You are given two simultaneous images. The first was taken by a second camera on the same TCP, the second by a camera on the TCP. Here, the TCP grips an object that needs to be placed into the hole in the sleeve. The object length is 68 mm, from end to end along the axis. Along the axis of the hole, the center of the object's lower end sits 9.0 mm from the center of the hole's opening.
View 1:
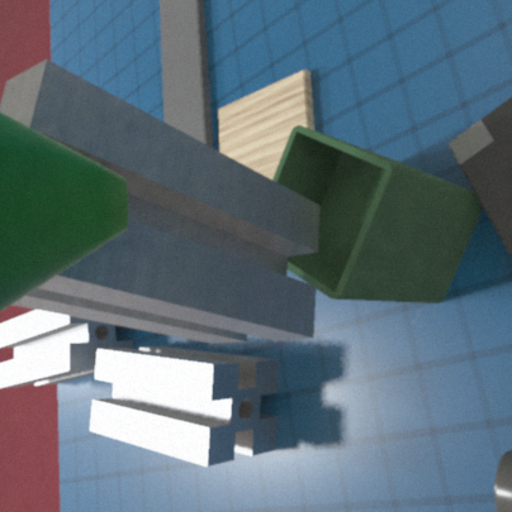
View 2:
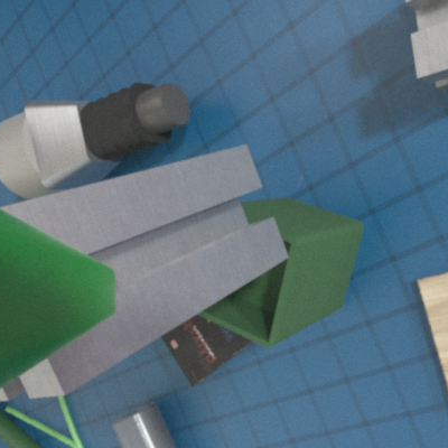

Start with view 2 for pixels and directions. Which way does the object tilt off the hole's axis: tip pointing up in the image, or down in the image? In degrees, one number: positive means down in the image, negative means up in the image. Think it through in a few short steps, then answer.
Tip at (225, 217)
30 mm back along its center line: (144, 251)
If it were straight, that would be at (144, 228)
The difference has a component of 22.1 px down in the image
At about 4.53 px/mm, that's 22.1 / 4.53 = 4.9 mm
Its back end leans asin(4.9 / 30) = 9° that way, so its tip points up in the image
So: -9
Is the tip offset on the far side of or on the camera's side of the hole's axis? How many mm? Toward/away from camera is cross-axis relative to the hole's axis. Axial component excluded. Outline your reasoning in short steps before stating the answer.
View 2: tip at (225, 217), hole at (236, 276)
View 1: tip at (265, 275), hole at (314, 207)
Let g be the gap along the axis, d the offset away from view 2's camera, and s the offset downward in view 2
s ≈ -16.8 mm
In view 2 it looks -1.9 mm out along the axis: 0.6 g + 0.8 d + 0.07 s = -1.9
In view 1 it looks 7.9 mm out along the axis: 0.66 g - 0.72 d + 0.21 s = 7.9
Solving: g = 9.0 mm, d = -7.6 mm
So: Camera's side, 7.6 mm
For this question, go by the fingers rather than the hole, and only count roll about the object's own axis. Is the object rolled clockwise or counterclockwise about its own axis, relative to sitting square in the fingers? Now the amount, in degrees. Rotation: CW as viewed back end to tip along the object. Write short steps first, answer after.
Across its tip, its midline runs from (204, 163) to (245, 268)
Square in the fingers, that would run from (211, 161) to (238, 269)
So it's rolled about 10° counterclockwise
So: Counterclockwise, 10 deg
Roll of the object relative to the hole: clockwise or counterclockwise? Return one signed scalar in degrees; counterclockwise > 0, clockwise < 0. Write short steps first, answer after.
Across its tip, its midline runs from (204, 163) to (245, 268)
Matched to the hole, that would run from (229, 162) to (221, 266)
So it's rolled about 32° counterclockwise
So: 32
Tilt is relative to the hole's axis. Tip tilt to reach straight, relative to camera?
4° away from the camera.
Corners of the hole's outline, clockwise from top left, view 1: (296, 131), (385, 169), (335, 292), (254, 239)
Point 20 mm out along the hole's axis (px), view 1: (255, 194)
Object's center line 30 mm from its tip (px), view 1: (166, 242)
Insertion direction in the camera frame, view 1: [0.65, 0.16, 0.74]
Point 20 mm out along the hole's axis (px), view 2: (191, 289)
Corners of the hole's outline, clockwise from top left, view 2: (204, 211), (291, 243), (268, 342), (188, 304)
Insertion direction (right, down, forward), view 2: [0.51, -0.19, 0.84]
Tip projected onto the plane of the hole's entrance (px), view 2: (244, 214)
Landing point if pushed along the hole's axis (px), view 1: (290, 277)
